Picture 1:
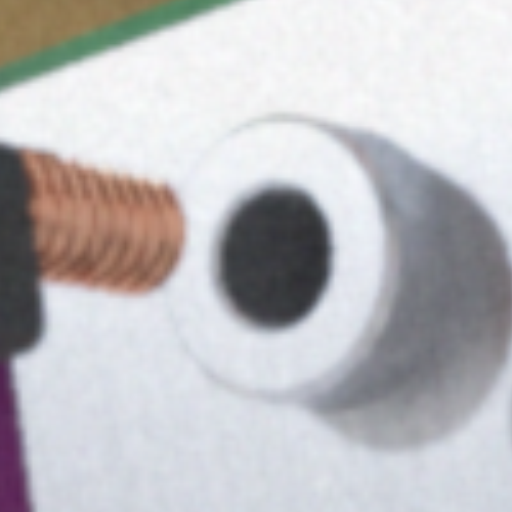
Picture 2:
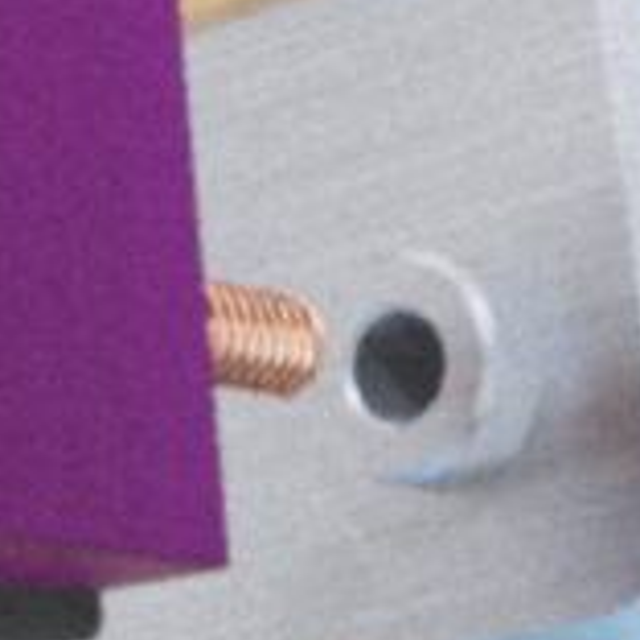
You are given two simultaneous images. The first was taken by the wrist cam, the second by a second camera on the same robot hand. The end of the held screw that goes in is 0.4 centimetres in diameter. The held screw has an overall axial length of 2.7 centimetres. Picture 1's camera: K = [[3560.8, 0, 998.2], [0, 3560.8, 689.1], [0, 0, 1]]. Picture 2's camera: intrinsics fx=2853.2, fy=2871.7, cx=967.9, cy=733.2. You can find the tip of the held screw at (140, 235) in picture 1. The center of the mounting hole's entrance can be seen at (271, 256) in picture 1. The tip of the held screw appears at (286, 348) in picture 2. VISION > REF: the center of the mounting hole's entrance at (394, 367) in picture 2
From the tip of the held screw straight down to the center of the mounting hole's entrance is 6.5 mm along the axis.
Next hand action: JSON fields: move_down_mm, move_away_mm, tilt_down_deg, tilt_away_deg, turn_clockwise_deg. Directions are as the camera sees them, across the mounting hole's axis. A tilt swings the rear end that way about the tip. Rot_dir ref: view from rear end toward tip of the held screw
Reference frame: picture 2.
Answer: {"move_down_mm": -0.1, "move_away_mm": -0.1, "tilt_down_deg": 0, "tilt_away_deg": 0, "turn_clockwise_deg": 0}
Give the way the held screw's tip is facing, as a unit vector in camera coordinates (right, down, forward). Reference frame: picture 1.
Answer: [0.43, 0.01, 0.90]
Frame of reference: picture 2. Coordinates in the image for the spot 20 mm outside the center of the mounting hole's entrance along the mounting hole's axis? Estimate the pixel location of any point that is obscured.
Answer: (24, 295)
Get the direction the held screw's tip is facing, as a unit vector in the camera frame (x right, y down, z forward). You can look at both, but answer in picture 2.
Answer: [0.42, 0.00, 0.91]
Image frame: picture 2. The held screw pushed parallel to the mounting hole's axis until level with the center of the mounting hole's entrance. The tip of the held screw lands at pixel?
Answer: (392, 369)
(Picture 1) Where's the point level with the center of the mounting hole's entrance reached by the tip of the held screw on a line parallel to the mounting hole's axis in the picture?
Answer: (273, 259)
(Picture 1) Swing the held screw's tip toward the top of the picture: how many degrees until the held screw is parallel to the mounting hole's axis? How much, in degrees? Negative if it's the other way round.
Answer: 0
